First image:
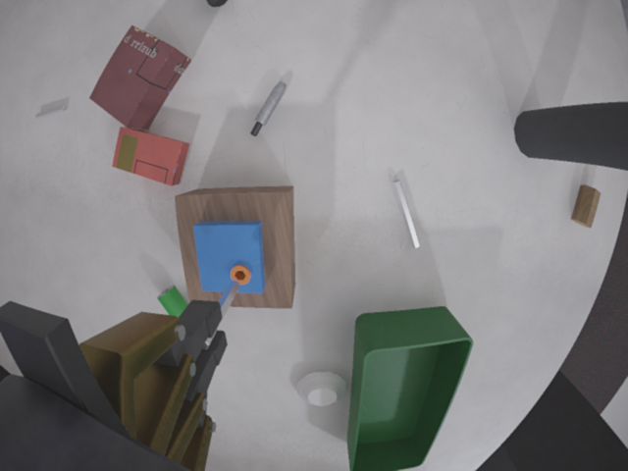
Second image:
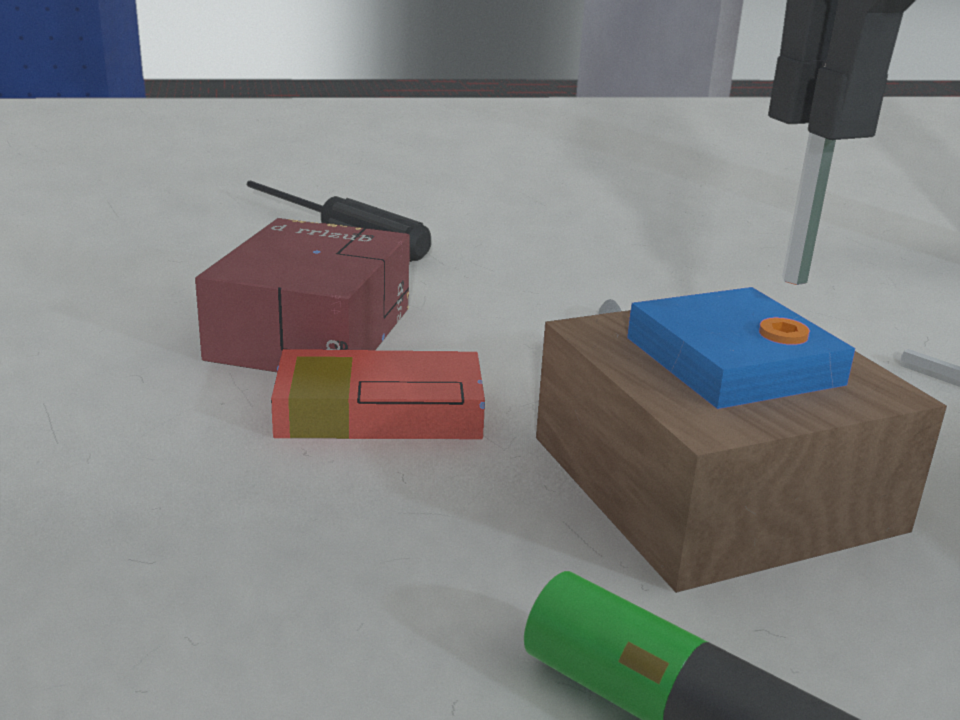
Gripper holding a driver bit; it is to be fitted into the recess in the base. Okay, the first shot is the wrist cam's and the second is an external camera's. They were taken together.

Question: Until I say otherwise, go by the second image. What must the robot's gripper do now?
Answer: It's lined up and straight, so guide it straight in.
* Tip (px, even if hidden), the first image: (235, 284)
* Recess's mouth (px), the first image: (240, 275)
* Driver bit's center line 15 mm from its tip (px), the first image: (228, 296)
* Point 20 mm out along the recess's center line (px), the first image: (231, 289)
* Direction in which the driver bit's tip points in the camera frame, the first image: [0.00, -0.28, 0.96]
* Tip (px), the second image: (794, 280)
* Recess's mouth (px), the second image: (784, 327)
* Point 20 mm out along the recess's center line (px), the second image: (798, 258)
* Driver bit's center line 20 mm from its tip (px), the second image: (808, 209)
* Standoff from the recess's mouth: 13.6 mm
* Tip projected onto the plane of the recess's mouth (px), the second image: (785, 327)
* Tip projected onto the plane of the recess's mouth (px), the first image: (240, 275)
